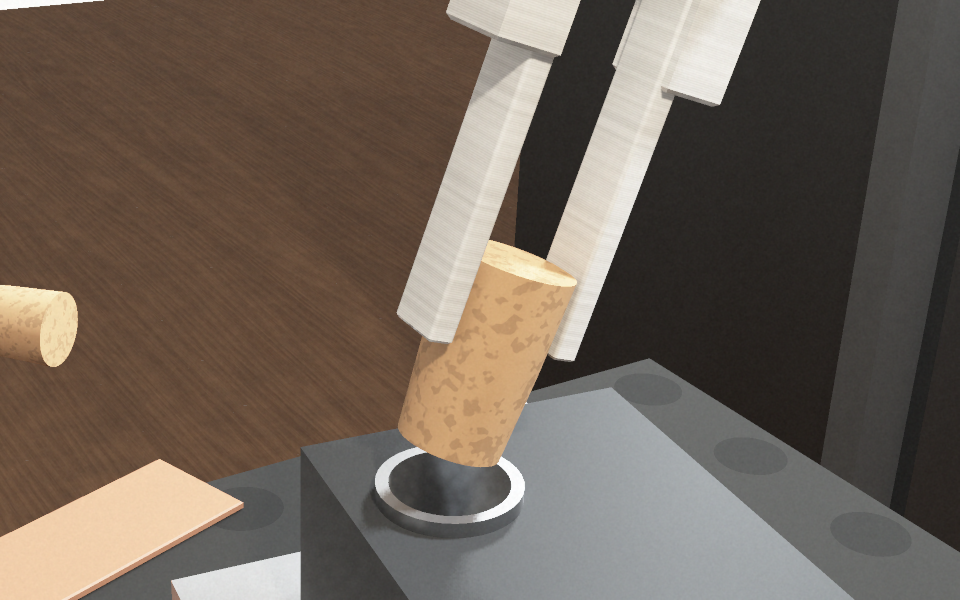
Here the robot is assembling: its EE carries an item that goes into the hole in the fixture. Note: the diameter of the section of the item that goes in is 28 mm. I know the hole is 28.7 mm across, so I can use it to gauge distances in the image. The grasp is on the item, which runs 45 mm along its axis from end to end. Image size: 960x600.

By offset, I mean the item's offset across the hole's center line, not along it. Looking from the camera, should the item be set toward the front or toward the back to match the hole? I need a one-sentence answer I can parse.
It should be set toward the front.
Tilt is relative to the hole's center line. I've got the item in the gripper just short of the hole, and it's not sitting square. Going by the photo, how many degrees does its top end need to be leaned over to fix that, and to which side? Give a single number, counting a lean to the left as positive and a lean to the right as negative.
16°
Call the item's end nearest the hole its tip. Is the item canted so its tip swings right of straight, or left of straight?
Left
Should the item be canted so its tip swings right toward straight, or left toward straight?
Right
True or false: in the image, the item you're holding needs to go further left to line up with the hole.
False
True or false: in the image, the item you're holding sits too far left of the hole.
True
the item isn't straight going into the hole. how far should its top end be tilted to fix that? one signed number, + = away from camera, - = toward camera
-11°
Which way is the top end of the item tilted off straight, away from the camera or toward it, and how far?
Away from the camera, 11 degrees
